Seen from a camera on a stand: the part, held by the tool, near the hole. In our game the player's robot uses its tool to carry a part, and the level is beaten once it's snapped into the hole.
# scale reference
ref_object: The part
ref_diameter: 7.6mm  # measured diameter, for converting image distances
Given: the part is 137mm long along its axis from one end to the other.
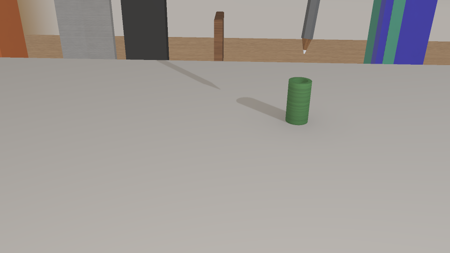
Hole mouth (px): (300, 80)
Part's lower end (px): (304, 53)
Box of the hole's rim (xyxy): [292, 78, 308, 82]
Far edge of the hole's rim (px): (300, 78)
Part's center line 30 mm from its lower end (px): (312, 7)
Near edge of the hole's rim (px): (300, 82)
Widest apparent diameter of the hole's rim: 16 px
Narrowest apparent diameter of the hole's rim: 5 px
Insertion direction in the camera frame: [-0.01, 0.91, 0.42]
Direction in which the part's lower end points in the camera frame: [-0.13, 0.95, 0.29]
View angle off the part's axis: 85°
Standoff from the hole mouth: 18.5 mm
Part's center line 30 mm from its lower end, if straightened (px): (308, 7)
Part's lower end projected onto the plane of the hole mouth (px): (301, 79)
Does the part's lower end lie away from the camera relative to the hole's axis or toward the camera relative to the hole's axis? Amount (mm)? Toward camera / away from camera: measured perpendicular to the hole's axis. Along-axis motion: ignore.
Unclear from this view: probably between 0.0 mm and 10.0 mm away. A closer look or another angle would help.
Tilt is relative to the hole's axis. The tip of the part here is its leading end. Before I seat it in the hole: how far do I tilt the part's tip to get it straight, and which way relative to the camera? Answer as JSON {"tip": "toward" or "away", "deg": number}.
{"tip": "away", "deg": 9}
